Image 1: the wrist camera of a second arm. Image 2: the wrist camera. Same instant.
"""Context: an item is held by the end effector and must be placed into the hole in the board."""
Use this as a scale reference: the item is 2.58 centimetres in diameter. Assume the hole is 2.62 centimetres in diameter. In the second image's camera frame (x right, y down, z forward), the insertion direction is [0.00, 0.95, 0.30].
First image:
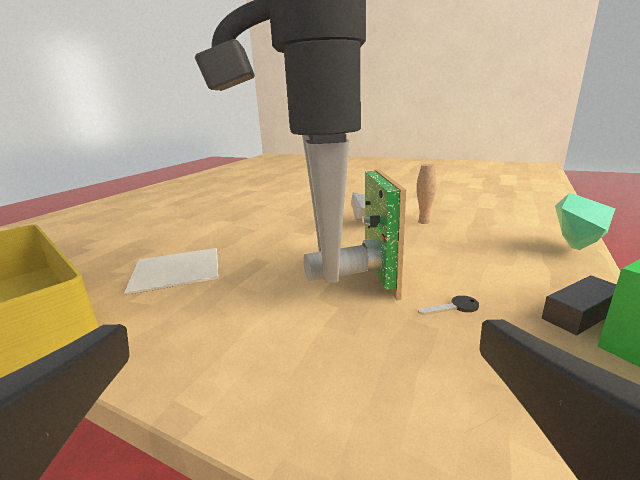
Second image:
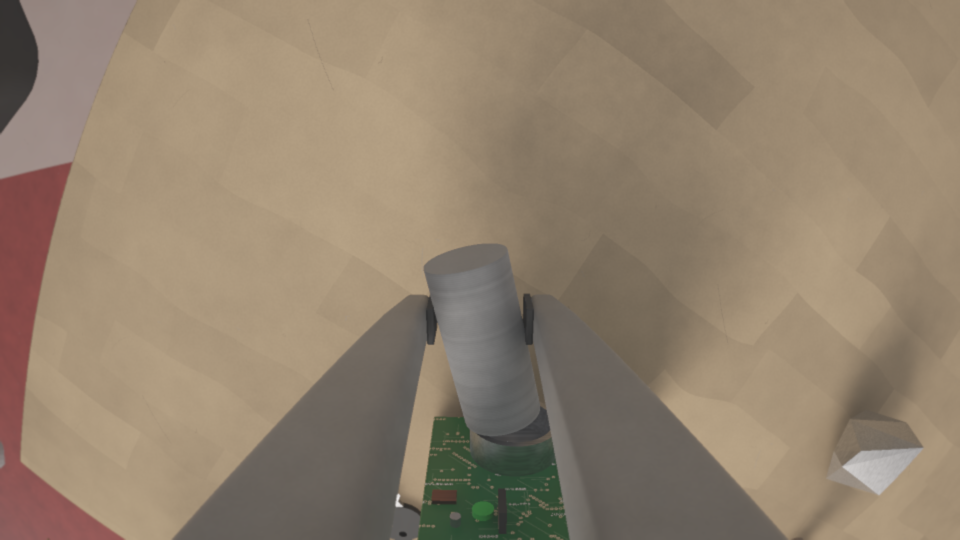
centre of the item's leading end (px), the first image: (362, 258)
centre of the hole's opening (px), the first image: (364, 255)
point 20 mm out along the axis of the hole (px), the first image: (344, 257)
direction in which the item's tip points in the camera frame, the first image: [0.95, -0.14, 0.28]
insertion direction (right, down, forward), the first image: [0.99, -0.08, 0.07]
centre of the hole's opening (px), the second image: (515, 420)
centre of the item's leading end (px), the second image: (502, 412)
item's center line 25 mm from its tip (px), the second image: (487, 348)
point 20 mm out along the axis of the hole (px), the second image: (516, 368)
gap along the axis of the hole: 2.9 mm
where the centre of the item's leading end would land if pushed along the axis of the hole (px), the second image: (502, 420)
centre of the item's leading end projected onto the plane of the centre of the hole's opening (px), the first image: (365, 258)
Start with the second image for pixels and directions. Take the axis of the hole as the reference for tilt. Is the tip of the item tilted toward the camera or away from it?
away
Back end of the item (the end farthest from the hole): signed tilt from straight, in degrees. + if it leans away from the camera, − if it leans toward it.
-2°
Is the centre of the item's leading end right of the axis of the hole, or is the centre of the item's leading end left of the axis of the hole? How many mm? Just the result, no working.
left, 4.3 mm
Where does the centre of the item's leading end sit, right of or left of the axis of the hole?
left
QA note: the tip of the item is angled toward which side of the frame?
Right
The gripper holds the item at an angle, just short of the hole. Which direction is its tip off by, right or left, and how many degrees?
Right, 12 degrees
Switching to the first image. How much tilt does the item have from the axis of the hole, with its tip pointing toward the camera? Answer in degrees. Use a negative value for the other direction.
-12
